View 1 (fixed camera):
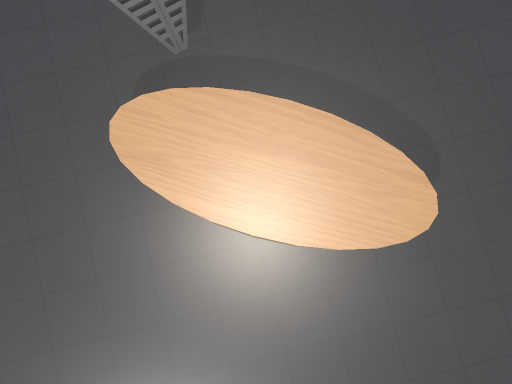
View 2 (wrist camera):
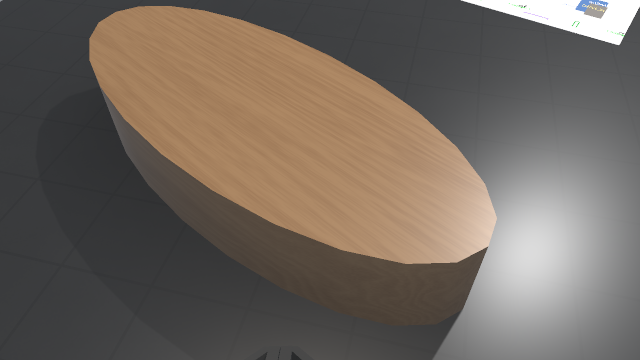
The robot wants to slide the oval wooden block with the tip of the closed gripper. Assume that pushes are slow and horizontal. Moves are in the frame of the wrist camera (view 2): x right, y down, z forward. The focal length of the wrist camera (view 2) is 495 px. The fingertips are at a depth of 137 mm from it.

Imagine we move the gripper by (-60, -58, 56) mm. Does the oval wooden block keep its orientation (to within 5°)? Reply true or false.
true

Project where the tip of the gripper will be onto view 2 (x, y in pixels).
(139, 154)

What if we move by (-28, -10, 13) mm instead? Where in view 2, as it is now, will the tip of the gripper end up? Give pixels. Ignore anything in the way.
(191, 305)

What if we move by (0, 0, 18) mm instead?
(285, 333)

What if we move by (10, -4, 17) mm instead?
(318, 320)

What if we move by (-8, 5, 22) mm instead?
(259, 344)

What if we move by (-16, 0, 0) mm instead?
(222, 353)

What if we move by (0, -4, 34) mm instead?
(290, 308)
